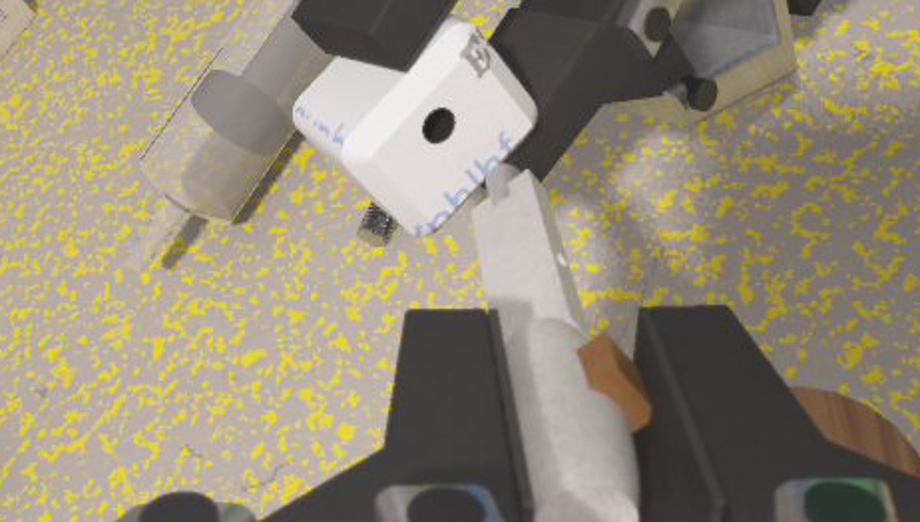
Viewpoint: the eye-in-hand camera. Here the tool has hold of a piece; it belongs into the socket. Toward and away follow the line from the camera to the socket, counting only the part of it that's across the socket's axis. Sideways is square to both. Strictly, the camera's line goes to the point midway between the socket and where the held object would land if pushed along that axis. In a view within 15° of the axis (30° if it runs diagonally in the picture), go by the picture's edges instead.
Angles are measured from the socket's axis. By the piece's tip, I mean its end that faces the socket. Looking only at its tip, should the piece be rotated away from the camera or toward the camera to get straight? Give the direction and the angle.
Toward the camera, 22°
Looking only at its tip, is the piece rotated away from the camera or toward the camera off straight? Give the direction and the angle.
Away from the camera, 22°
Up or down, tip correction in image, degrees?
Down 17°
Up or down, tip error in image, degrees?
Up 17°
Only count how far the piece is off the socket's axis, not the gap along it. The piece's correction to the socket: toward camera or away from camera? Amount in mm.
Toward camera, 2.8 mm.
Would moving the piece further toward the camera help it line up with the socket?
Yes
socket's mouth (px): x=438, y=125
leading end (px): x=503, y=179
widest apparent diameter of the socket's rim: 39 px
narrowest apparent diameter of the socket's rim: 31 px
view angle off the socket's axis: 37°
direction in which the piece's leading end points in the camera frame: [-0.02, -0.49, 0.87]
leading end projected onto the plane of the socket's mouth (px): x=449, y=143
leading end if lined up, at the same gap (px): x=492, y=161
